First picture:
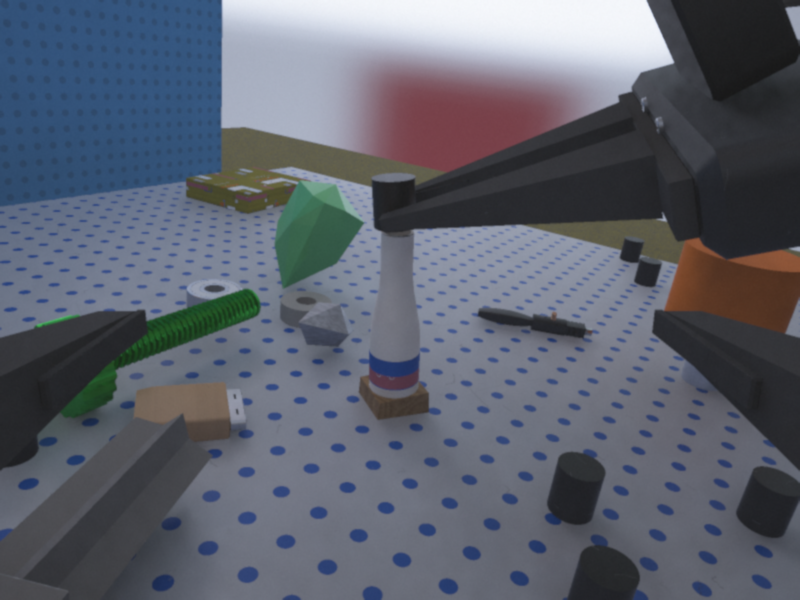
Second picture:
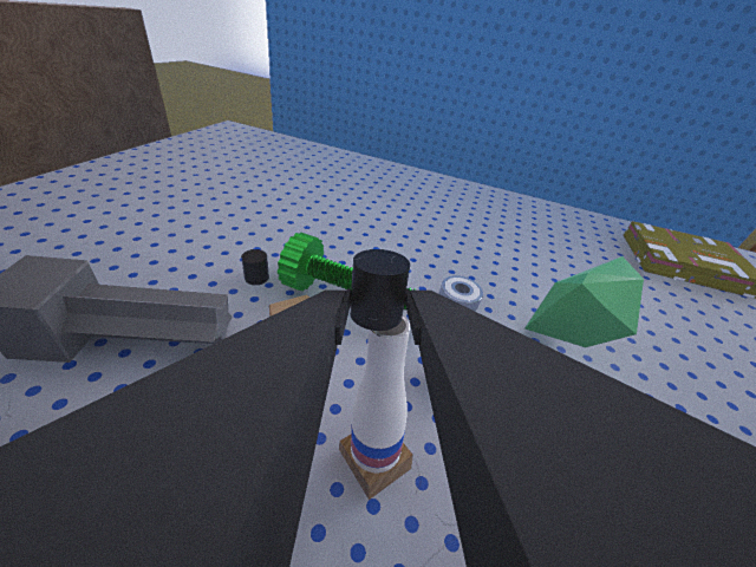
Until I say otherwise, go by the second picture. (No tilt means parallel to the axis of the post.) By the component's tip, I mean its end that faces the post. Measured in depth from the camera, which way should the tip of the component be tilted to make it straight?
Away from the camera
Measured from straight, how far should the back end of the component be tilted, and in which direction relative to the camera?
4°, toward the camera
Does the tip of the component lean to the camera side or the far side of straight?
It leans to the camera side, by 4°.
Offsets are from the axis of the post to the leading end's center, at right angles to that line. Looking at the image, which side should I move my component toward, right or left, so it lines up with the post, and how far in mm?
Right, 4.6 mm
